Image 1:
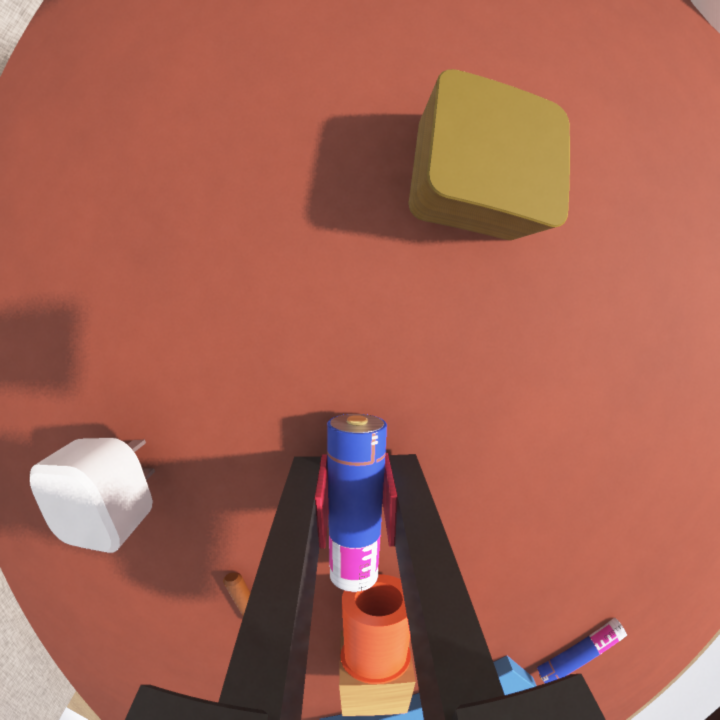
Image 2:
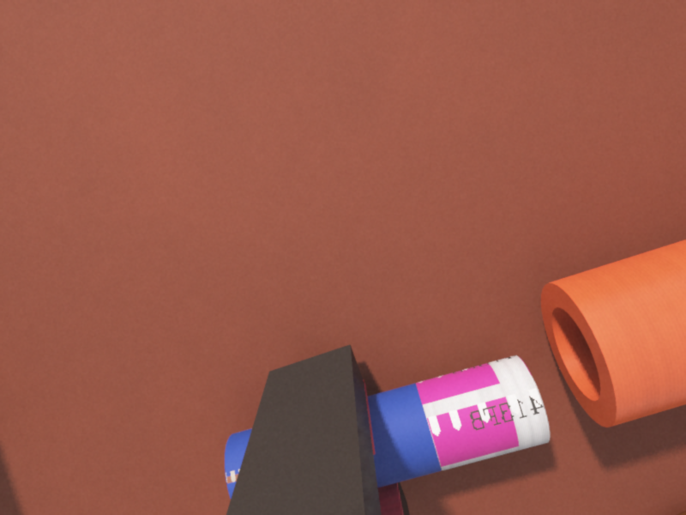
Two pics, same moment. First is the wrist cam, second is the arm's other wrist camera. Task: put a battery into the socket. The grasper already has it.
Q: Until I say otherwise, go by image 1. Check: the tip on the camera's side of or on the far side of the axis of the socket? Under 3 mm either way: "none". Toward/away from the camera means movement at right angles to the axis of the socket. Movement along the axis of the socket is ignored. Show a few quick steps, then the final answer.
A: Image 1: tip at (353, 575), socket at (378, 598)
Image 2: tip at (532, 397), socket at (574, 353)
Let g be the gap along the axis, d the offset away from image 1's camera, and s the offset to the right in image 1
s ≈ -9.9 mm
In image 1 it looks 9.1 mm out along the axis: 0.65 g + 0.76 d + 0.04 s = 9.1
In image 2 it looks 11.2 mm out along the axis: 0.96 g + 0.25 d - 0.15 s = 11.2
Solving: g = 8.8 mm, d = 4.9 mm
Final answer: Far side

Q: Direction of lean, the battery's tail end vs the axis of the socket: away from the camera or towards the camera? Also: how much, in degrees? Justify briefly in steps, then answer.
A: If it were straight, the battery would be seen about 44° from end-on
It's seen about 45° from end-on
Its tail end leans 45 - 44 = 1° away from the camera, so its tip points towards the camera
Final answer: Away, 1 degree

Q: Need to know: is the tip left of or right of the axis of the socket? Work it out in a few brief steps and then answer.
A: Tip at (353, 575), socket at (378, 598)
Gap along the axis ≈ 9.0 mm
Pushed straight in, it lands at (353, 590)
Its miss has a component of 25.0 px left
Scale that way ≈ 2.53 px/mm
Offset = 25.0 / 2.53 = 9.9 mm
Final answer: Left

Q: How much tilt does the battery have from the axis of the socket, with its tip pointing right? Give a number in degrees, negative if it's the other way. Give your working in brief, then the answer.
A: Tip at (353, 575)
50 mm back along its center line: (356, 465)
If it were straight, that would be at (352, 466)
The difference has a component of 4.0 px right
At about 3.12 px/mm, that's 4.0 / 3.12 = 1.3 mm
Its tail end leans asin(1.3 / 50) = 1° that way, so its tip points left
Final answer: -1
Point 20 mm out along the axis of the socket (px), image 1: (380, 564)
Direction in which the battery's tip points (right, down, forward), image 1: [-0.02, 0.98, 0.18]
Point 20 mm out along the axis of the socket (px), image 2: (476, 383)
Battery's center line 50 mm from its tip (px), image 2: (305, 459)
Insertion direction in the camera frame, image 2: [0.95, -0.31, -0.05]
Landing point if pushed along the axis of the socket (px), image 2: (573, 384)
